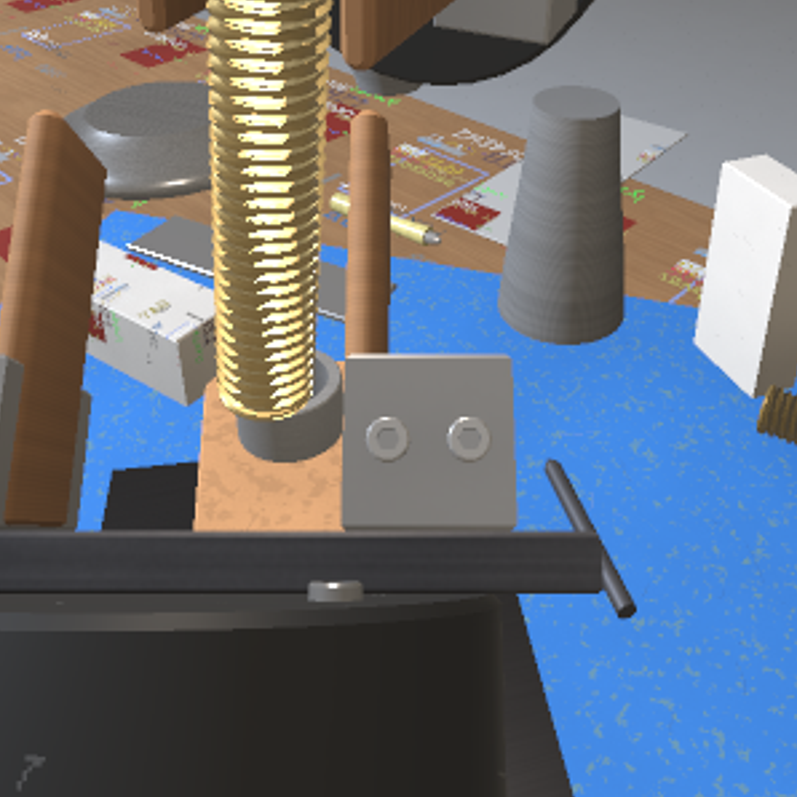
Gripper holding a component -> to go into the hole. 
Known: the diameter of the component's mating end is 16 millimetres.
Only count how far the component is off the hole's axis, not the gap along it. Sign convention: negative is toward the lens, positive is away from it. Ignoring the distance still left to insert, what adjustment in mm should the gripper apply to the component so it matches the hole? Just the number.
31.1

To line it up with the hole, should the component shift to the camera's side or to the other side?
the other side

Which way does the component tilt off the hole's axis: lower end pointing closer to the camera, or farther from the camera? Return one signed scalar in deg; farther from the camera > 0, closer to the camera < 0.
6.0

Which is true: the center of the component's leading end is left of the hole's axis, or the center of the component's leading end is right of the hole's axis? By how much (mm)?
Left, 4.0 mm

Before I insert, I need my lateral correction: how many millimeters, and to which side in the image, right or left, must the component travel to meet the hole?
4.0 mm, right

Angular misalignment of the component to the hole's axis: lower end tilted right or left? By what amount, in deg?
Left, 4.7 deg

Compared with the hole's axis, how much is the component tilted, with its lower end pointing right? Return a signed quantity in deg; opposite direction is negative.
-4.7

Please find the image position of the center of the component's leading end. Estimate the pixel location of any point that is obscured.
[266, 388]

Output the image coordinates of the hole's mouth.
[287, 378]

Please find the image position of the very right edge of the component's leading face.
[310, 385]

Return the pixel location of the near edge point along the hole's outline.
[290, 405]

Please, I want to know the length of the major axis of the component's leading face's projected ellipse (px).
89 px

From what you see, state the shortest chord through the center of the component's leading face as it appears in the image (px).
63 px

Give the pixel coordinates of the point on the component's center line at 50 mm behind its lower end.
[268, 122]

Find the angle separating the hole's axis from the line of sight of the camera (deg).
51.4 deg

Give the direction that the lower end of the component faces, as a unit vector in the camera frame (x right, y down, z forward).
[-0.09, 0.83, 0.55]

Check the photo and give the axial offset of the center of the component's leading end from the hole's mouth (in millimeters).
23.2 mm

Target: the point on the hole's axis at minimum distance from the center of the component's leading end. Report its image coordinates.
[278, 283]

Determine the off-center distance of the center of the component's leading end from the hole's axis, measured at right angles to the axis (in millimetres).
31.3 mm
